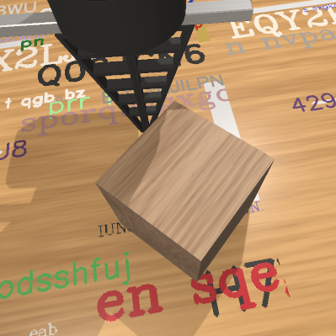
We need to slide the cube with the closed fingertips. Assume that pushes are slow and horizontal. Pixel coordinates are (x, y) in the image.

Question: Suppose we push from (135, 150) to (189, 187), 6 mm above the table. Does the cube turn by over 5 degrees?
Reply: Yes.
